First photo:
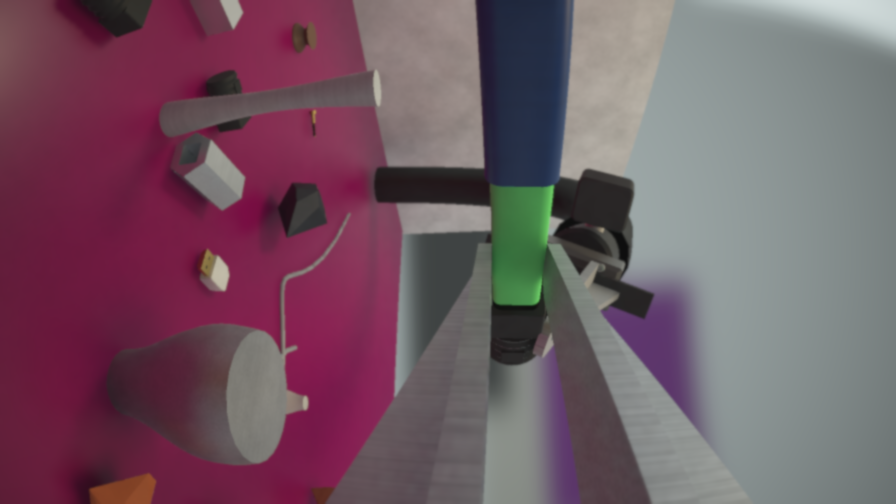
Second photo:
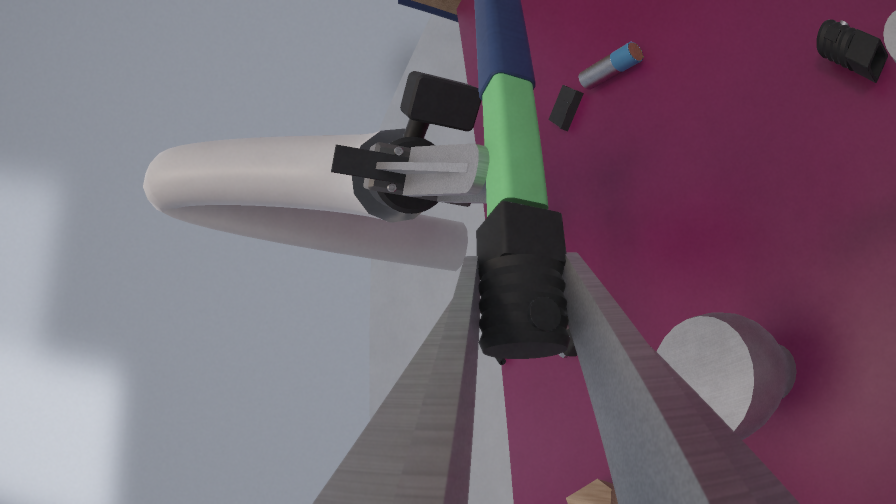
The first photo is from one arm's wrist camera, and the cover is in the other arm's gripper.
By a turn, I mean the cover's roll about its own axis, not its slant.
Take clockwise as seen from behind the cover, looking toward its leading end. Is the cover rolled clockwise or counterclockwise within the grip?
clockwise
